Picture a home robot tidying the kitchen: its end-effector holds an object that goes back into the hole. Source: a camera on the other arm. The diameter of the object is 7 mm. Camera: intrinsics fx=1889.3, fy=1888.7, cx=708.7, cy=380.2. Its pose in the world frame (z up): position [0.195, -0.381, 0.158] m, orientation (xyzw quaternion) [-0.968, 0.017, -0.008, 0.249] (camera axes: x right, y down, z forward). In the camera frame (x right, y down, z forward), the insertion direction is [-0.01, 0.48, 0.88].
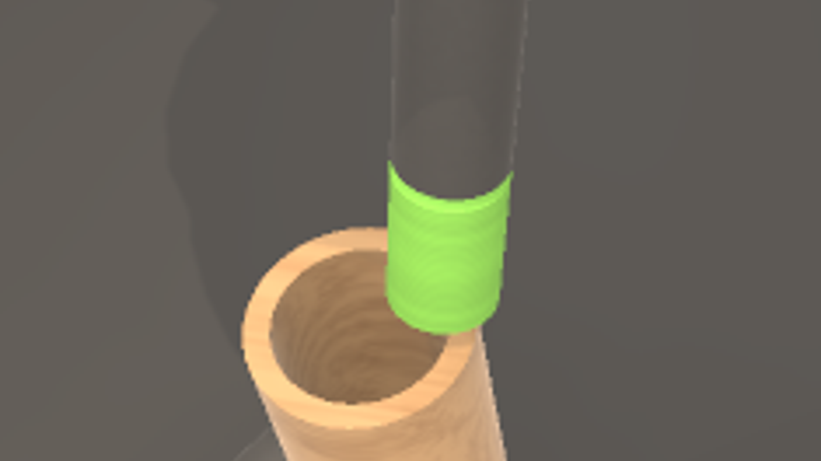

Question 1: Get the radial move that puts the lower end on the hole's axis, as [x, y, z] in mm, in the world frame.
[-5.2, -1.0, 0.0]
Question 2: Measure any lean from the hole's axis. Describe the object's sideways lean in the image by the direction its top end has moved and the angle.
Right, 11°
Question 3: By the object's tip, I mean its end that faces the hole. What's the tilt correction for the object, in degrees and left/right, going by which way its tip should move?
11° right
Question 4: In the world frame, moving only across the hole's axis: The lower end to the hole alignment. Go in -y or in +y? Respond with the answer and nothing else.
-y
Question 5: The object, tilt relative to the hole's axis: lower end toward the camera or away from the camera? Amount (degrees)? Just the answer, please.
8° toward
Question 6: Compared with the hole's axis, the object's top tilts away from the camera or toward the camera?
away
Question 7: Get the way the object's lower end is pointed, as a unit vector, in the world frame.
[-0.15, -0.18, -0.97]
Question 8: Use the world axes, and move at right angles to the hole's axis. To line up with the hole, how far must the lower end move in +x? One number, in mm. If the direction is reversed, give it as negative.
-5
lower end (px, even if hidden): (442, 301)
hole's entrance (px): (360, 325)
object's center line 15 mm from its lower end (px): (453, 127)
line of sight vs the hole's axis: 32°
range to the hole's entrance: 12.1 cm
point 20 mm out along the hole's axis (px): (302, 135)
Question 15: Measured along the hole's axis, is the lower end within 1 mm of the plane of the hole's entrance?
yes
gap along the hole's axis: 1 mm
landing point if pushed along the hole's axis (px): (444, 309)
